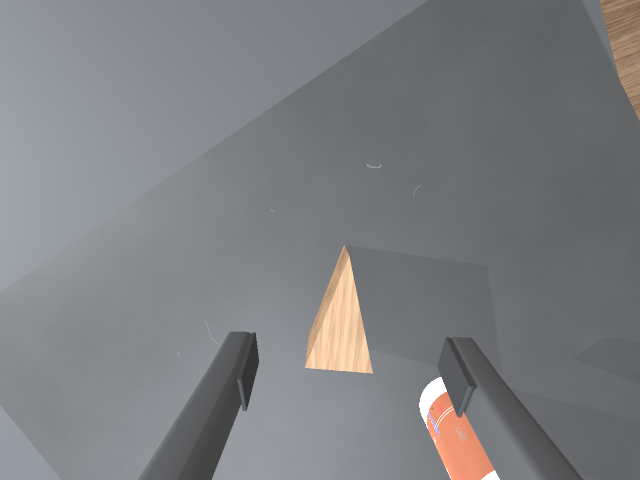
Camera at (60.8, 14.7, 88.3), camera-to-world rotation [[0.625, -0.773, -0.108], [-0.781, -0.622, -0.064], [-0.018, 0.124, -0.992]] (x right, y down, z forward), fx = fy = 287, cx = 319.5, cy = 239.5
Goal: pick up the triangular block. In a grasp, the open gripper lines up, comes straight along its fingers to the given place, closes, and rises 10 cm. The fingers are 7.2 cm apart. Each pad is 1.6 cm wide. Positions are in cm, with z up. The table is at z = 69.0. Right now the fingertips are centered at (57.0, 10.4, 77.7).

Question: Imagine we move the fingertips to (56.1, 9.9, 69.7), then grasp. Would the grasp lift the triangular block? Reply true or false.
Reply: true
